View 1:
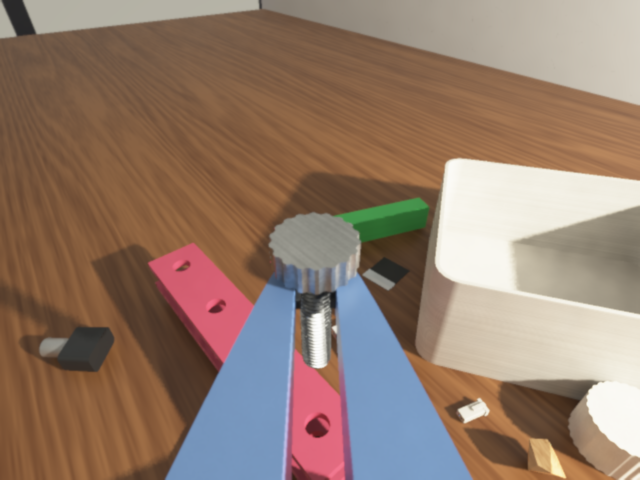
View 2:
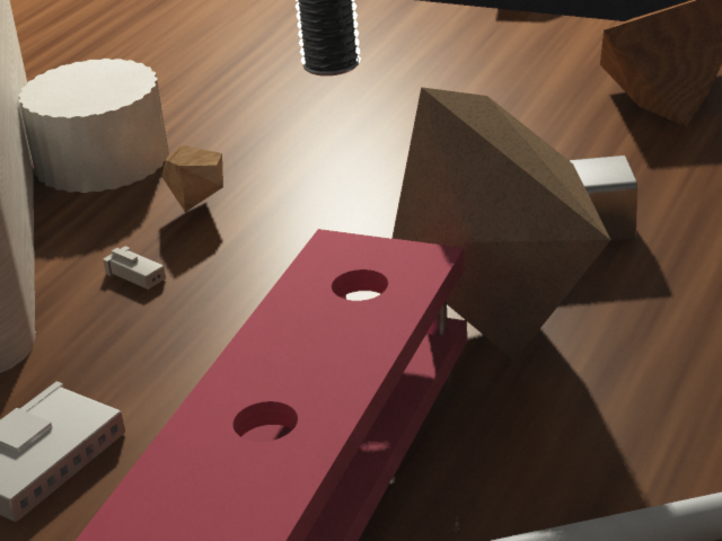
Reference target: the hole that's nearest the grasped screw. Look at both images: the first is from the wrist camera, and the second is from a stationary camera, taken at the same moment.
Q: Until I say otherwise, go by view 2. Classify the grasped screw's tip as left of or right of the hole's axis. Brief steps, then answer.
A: Tip at (331, 64), hole at (359, 284)
Gap along the axis ≈ 53.9 mm
Pushed straight in, it lands at (352, 287)
Its miss has a component of 7.9 px left
Scale that way ≈ 4.48 px/mm
Offset = 7.9 / 4.48 = 1.8 mm
=> Left

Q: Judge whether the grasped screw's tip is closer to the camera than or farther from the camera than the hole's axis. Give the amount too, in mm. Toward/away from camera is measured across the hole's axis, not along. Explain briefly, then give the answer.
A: View 2: tip at (331, 64), hole at (359, 284)
View 1: tip at (316, 356), hole at (317, 424)
Let g be the gap along the axis, d the offset away from view 2's camera, and s the offset to the right in view 2
s ≈ -1.8 mm
In view 2 it looks 45.0 mm out along the axis: 0.84 g + 0.53 d = 45.0
In view 1 it looks -0.1 mm across the axis (right is positive): 0.9 d - 0.44 s = -0.1
Solving: g = 54.2 mm, d = -1.0 mm
=> 1.0 mm closer
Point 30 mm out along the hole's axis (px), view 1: (317, 392)
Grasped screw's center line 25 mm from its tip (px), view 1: (315, 317)
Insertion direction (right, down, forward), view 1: [0.00, 0.78, 0.62]
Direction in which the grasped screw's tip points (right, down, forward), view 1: [0.00, 0.78, 0.62]
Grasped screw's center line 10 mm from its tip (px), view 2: (327, 18)
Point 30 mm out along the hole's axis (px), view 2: (349, 165)
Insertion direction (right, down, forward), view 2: [0.08, 0.84, 0.53]
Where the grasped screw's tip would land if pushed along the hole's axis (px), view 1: (317, 420)
